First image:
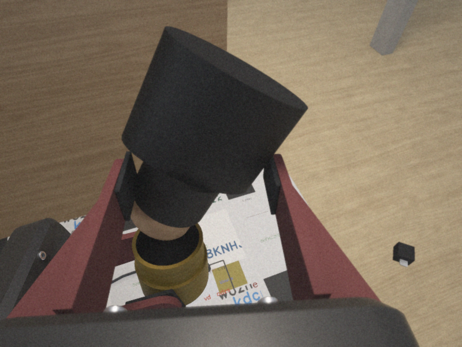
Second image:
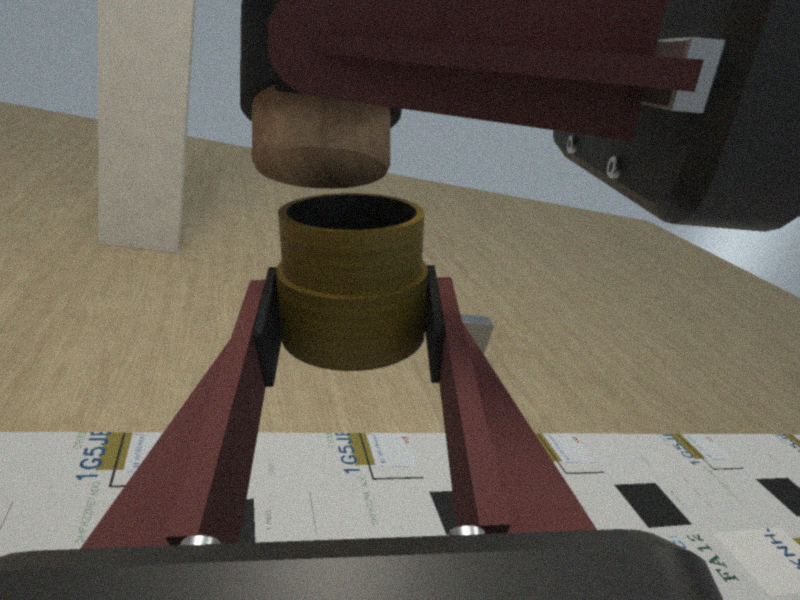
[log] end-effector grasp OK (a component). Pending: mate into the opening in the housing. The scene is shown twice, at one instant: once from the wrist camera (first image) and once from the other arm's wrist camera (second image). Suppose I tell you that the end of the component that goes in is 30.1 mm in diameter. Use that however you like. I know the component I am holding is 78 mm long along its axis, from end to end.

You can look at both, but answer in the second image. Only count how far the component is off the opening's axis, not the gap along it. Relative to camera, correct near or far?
Far
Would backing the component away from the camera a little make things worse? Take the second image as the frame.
No
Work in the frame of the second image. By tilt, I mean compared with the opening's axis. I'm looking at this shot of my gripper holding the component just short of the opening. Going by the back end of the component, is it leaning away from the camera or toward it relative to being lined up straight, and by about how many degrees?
Away from the camera, 29.2°
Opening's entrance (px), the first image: (167, 238)
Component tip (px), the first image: (159, 215)
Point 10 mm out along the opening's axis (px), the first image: (165, 224)
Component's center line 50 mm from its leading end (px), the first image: (206, 133)
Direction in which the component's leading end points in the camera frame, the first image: [-0.49, 0.72, 0.49]
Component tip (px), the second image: (322, 170)
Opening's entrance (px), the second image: (352, 210)
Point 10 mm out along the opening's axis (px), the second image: (351, 167)
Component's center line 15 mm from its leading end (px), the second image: (322, 104)
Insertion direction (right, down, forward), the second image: [-0.03, 0.91, 0.42]
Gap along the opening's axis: 10 mm
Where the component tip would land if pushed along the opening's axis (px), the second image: (324, 213)
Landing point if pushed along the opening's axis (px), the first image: (162, 229)
